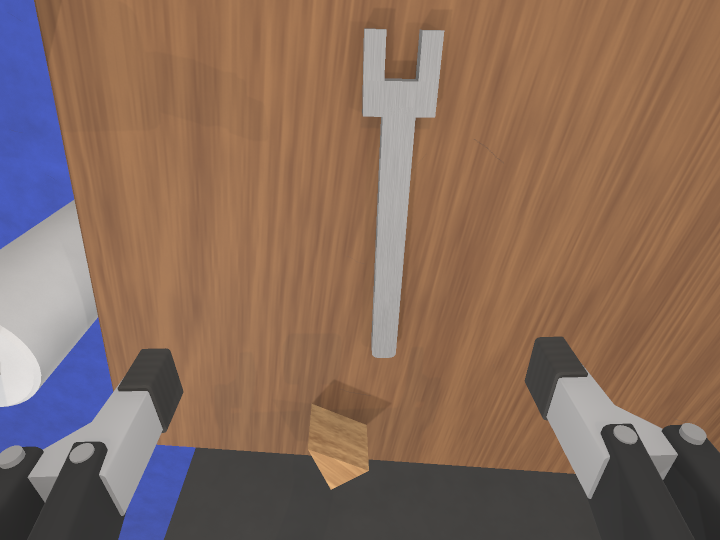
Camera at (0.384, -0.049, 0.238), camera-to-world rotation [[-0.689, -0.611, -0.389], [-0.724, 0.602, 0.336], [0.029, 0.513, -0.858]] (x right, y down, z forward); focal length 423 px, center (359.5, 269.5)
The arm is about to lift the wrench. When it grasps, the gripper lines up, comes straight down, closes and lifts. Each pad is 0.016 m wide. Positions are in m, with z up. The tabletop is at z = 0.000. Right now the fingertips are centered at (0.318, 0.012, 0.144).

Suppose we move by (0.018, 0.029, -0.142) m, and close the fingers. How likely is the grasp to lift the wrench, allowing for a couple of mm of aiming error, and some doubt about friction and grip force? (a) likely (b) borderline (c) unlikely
c
